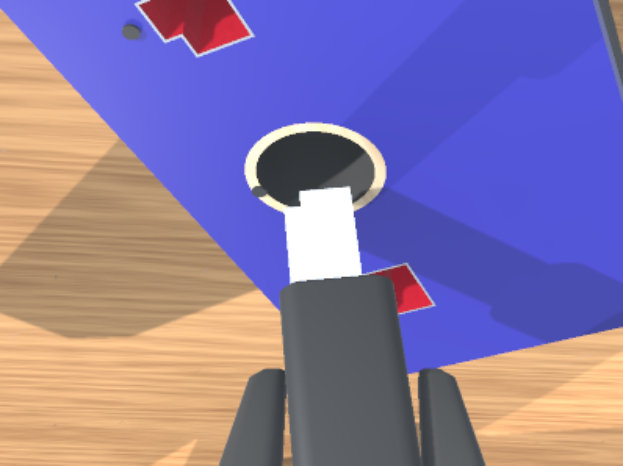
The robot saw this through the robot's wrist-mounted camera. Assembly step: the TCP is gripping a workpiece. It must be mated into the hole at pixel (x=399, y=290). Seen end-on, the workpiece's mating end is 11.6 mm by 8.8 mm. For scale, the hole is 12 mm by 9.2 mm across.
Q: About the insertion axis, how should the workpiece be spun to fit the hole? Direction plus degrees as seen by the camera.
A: CCW 24.1°
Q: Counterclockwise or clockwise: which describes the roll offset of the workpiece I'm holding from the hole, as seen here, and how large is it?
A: Clockwise, 24.1°.
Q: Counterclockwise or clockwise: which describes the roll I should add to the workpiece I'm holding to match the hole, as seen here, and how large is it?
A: Counterclockwise, 24.1°.
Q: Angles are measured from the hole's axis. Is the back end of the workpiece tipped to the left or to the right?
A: right
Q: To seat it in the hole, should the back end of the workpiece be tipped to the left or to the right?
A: left
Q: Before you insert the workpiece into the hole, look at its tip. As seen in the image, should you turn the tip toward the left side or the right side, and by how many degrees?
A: The right side, 6.1 degrees
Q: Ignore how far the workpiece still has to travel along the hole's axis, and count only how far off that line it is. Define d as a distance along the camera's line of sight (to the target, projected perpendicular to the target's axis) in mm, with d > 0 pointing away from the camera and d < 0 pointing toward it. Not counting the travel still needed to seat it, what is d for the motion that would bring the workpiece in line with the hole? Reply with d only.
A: 22.5
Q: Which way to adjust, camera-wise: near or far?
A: Far.
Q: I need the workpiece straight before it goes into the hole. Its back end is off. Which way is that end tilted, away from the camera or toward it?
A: Away from the camera.
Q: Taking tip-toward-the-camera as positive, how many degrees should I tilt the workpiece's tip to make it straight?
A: -3.1 degrees
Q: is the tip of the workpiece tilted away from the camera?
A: no
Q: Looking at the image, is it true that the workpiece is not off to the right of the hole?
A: Yes
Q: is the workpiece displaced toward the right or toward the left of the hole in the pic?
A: toward the left
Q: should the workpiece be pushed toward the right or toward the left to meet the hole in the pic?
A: toward the right
